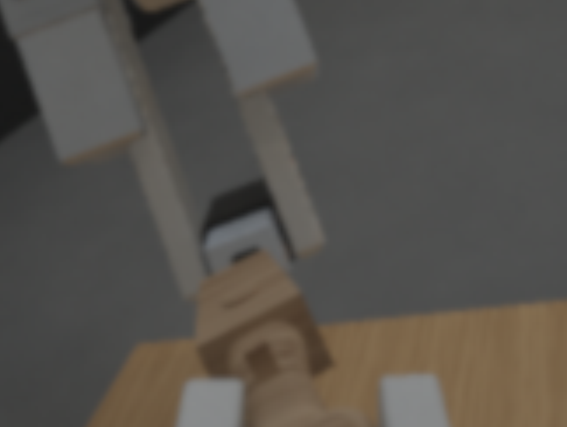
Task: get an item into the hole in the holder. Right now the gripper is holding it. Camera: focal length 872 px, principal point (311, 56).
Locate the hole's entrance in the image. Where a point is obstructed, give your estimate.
(247, 260)
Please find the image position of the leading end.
(238, 272)
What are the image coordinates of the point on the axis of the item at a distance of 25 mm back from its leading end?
(251, 312)
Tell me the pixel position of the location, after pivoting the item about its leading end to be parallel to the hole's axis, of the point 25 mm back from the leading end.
(232, 320)
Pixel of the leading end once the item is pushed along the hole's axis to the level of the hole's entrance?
(239, 262)
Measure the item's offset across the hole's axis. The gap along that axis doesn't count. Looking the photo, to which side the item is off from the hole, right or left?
Left
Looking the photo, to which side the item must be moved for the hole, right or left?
Right
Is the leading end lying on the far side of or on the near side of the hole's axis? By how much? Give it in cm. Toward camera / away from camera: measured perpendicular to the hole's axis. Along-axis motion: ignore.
0.1 cm to the far side
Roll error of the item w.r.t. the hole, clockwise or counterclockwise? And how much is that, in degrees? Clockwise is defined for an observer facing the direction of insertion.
4 deg counterclockwise
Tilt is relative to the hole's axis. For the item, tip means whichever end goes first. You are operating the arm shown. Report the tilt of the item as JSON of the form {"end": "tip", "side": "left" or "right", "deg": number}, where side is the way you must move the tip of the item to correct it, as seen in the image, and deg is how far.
{"end": "tip", "side": "right", "deg": 6}
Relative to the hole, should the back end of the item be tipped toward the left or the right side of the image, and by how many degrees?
Toward the left side, 6 degrees
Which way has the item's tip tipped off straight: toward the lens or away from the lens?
Away from the lens, by 3°.
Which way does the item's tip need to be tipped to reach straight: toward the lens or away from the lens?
Toward the lens, by 3°.
